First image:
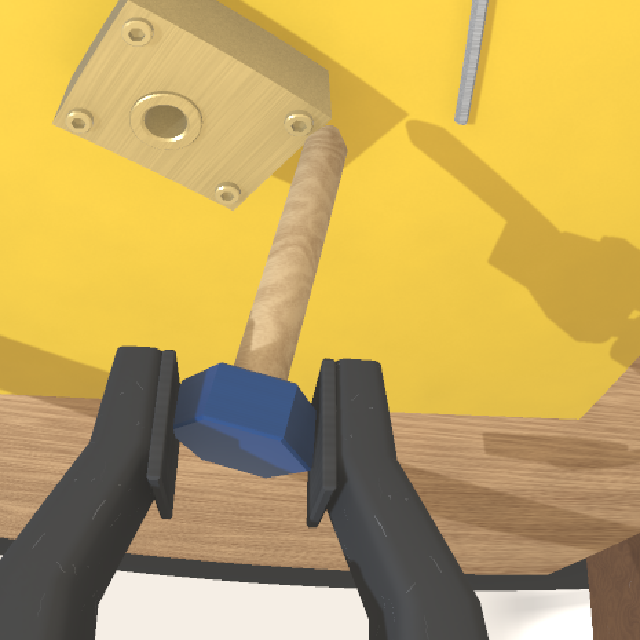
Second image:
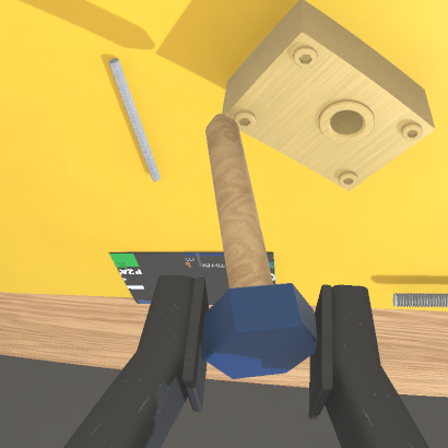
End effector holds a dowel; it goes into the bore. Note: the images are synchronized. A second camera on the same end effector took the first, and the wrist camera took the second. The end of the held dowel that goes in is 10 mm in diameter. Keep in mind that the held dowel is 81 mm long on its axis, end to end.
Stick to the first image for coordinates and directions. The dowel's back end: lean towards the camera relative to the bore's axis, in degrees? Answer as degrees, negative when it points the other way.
-4

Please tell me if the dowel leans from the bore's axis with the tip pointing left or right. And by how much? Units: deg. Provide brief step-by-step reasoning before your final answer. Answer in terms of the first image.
Tip at (330, 131)
50 mm back along its center line: (280, 303)
If it were straight, that would be at (338, 302)
The difference has a component of 55.4 px left
At about 5.3 px/mm, that's 55.4 / 5.3 = 10.5 mm
Its back end leans asin(10.5 / 50) = 12° that way, so its tip points right
Answer: Right, 12°
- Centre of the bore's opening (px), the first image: (165, 123)
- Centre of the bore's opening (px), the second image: (346, 124)
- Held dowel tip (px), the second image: (220, 119)
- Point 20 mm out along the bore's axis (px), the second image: (350, 170)
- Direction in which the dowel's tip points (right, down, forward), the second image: [-0.16, -0.84, 0.51]
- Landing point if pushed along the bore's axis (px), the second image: (220, 117)
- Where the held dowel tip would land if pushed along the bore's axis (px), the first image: (330, 130)

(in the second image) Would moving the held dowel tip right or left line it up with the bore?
Right

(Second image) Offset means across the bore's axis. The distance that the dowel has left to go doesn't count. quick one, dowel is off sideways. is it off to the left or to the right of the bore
to the left
